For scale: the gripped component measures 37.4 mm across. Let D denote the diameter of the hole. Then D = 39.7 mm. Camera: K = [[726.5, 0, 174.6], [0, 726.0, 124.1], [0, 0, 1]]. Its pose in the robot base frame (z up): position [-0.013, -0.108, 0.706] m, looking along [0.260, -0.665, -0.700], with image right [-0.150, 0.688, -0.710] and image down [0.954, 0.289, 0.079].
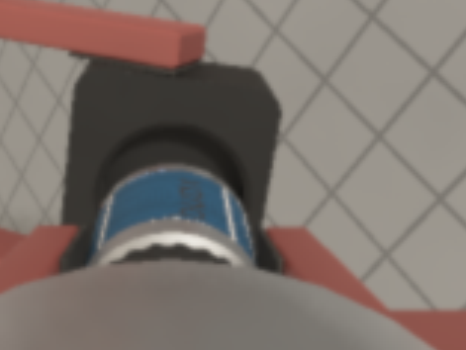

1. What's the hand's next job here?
It's lined up and straight, so slide it straight in.
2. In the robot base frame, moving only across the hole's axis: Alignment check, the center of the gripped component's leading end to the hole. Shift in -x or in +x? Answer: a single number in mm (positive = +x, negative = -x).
-0.4
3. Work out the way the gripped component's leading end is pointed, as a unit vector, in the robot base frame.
[0.00, -0.72, -0.70]
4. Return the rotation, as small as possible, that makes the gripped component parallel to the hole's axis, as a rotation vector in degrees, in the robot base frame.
[0, 0, 0]
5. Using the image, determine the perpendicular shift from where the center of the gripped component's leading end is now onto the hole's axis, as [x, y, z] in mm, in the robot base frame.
[-0.4, 0.0, 0.0]
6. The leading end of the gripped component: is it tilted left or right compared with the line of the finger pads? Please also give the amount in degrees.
0°
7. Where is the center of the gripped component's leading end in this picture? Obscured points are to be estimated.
(171, 233)
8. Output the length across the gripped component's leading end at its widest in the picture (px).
135 px
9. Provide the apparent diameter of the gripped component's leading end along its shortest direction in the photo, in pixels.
124 px
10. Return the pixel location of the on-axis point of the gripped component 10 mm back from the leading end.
(171, 250)
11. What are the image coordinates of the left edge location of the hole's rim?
(100, 197)
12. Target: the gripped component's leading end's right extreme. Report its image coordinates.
(239, 233)
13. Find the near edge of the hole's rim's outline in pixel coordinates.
(172, 129)
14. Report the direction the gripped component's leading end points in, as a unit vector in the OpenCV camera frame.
[0.00, -0.26, 0.96]
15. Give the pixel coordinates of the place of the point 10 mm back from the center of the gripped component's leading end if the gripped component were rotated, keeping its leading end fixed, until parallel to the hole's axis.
(171, 250)
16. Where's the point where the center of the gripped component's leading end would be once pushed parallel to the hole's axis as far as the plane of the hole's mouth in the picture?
(172, 199)
